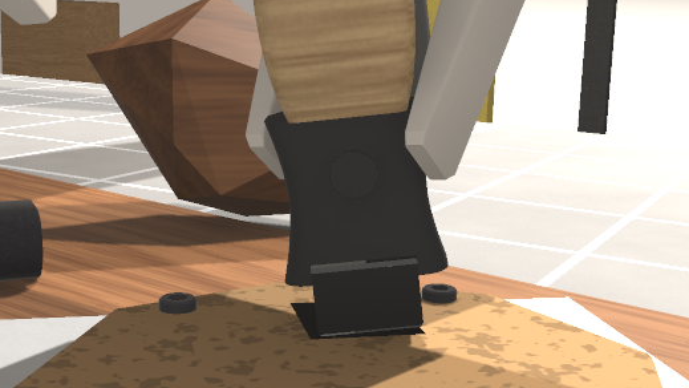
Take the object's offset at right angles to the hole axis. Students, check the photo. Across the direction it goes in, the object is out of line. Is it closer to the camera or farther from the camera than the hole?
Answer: Closer

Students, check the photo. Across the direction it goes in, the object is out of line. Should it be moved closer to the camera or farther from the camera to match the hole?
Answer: Farther

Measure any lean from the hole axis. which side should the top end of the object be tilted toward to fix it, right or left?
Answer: right

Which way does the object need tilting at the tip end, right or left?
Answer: Left

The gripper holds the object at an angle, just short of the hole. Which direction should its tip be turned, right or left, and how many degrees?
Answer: Left, 8 degrees

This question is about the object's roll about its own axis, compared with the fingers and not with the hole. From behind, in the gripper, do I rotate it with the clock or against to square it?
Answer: with

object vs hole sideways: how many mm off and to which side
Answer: 3 mm, right

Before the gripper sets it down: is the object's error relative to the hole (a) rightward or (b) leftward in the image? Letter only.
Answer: a

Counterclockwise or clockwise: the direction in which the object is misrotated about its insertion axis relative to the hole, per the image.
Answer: clockwise

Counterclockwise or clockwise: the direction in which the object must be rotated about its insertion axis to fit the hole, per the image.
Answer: counterclockwise
